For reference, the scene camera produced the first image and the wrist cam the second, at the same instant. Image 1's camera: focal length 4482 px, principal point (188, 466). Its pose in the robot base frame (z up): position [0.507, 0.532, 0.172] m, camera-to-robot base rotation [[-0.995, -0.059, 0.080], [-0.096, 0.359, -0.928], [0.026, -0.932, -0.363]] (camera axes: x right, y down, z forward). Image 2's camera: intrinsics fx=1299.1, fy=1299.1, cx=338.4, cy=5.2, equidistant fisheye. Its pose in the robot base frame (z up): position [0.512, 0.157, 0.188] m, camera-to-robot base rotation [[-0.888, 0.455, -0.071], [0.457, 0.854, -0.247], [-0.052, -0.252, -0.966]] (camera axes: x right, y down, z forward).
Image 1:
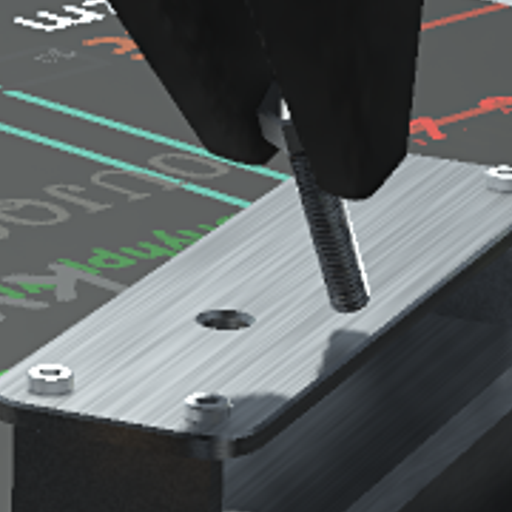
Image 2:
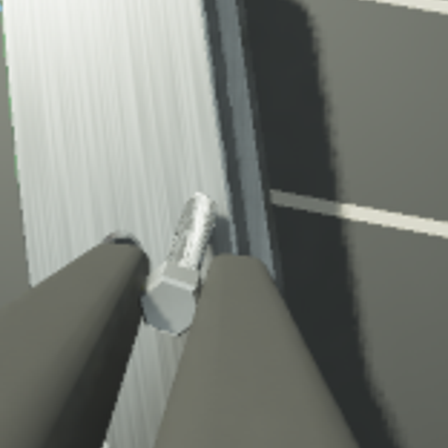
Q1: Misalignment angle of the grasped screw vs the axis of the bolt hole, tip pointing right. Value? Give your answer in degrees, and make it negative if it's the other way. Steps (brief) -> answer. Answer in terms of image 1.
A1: Tip at (350, 299)
10 mm back along its center line: (329, 224)
If it were straight, that would be at (354, 198)
The difference has a component of 24.6 px left
At about 10.74 px/mm, that's 24.6 / 10.74 = 2.3 mm
Its back end leans asin(2.3 / 10) = 13° that way, so its tip points right
=> 13
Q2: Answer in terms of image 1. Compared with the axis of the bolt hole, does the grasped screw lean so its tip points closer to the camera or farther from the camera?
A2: Farther
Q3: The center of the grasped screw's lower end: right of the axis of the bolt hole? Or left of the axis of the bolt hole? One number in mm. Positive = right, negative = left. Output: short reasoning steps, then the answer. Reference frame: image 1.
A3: Tip at (350, 299), bolt hole at (225, 319)
Gap along the axis ≈ 2.6 mm
Pushed straight in, it lands at (349, 325)
Its miss has a component of 124.3 px right
Scale that way ≈ 10.57 px/mm
Offset = 124.3 / 10.57 = 11.8 mm
=> 11.8
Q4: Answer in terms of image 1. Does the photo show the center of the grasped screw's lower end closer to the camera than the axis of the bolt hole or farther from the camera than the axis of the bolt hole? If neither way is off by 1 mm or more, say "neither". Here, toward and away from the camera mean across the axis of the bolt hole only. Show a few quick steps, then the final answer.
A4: Image 1: tip at (350, 299), bolt hole at (225, 319)
Image 2: tip at (201, 207), bolt hole at (120, 254)
Let g be the gap along the axis, d the offset away from image 1's camera, and s the offset to the right in image 1
s ≈ 11.8 mm
In image 1 it looks 2.2 mm out along the axis: 0.94 g + 0.33 d = 2.2
In image 2 it looks -8.2 mm across the axis (down is positive): -0.69 d - 0.73 s = -8.2
Solving: g = 2.6 mm, d = -0.6 mm
=> neither
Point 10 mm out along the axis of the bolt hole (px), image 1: (228, 219)
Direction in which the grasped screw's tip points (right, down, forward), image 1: [0.22, 0.67, 0.71]
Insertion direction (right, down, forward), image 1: [-0.03, 0.93, 0.36]
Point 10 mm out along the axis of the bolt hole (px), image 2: (102, 248)
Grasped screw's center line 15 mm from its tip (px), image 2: (184, 261)
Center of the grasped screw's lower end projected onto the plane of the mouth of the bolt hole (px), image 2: (204, 209)
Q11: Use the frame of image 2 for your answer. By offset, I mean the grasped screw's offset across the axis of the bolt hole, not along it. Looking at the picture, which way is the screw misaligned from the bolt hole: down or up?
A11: Up
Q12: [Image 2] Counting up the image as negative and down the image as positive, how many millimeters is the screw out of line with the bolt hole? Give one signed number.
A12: -5.6 mm
